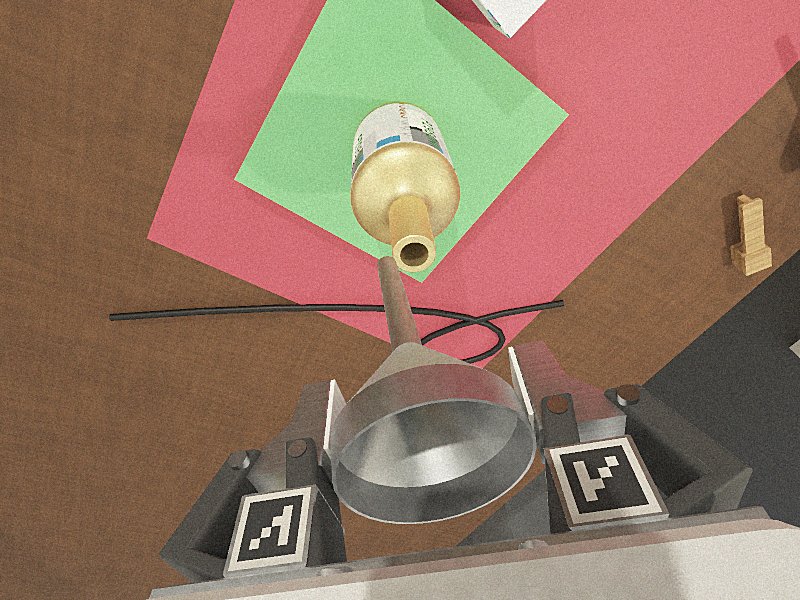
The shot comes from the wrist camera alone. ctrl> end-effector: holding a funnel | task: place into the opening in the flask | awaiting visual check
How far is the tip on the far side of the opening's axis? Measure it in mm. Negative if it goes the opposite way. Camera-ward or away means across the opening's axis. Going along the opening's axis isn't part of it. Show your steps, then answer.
Tip at [386, 264], opening at [414, 254]
Gap along the axis ≈ 12.7 mm
Pushed straight in, it lands at [385, 246]
Its miss has a component of 11.0 px to the near side
Scale that way ≈ 2.09 px/mm
Offset = 11.0 / 2.09 = 5.3 mm
=> -5.3

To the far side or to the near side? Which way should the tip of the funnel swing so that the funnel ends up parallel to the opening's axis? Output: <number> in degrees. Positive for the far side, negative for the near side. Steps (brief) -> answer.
If it were straight, the funnel would be seen about 34° from end-on
It's seen about 33° from end-on
Its rear end leans 34 - 33 = 1° to the near side, so its tip points to the far side
=> -1

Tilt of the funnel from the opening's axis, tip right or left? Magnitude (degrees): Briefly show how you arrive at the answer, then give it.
Tip at [386, 264]
50 mm back along its center line: [408, 354]
If it were straight, that would be at [392, 357]
The difference has a component of 15.9 px right
At about 3.36 px/mm, that's 15.9 / 3.36 = 4.7 mm
Its rear end leans asin(4.7 / 50) = 5° that way, so its tip points left
=> 5° left
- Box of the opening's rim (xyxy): [400, 242, 428, 266]
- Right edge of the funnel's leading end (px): [396, 262]
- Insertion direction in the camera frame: [-0.06, -0.61, 0.79]
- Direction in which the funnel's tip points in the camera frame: [-0.15, -0.59, 0.79]
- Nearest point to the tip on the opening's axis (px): [417, 272]
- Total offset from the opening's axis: 12.5 mm
